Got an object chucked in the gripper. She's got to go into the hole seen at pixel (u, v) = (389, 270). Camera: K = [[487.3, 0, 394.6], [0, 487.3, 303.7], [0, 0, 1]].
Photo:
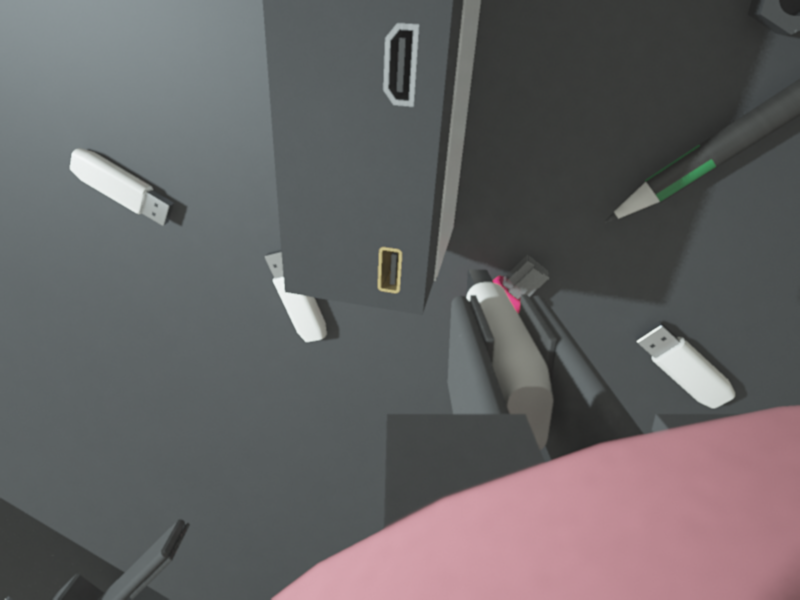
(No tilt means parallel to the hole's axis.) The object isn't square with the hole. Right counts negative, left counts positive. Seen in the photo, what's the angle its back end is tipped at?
-10°
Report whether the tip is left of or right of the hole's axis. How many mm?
Right, 22.8 mm
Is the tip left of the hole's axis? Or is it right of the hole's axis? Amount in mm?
Right, 22.8 mm
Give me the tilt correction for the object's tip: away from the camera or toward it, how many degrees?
Toward the camera, 10°
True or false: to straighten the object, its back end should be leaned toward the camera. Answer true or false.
false
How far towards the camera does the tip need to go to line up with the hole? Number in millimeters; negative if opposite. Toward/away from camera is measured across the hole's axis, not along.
-13.6
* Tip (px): (475, 293)
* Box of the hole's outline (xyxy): [380, 249, 399, 291]
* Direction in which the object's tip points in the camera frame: [0.00, -0.39, 0.92]
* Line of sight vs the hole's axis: 29 deg
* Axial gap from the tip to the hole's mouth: 21.2 mm
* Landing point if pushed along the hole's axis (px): (482, 256)
